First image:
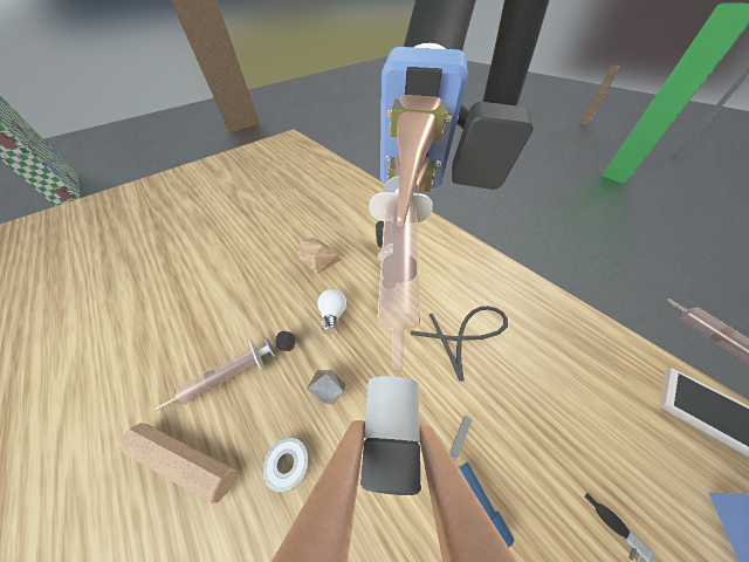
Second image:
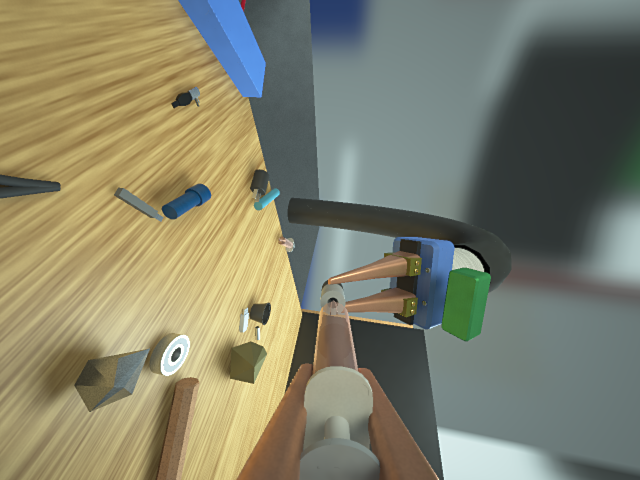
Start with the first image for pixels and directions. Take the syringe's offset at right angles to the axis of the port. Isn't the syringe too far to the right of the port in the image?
Yes
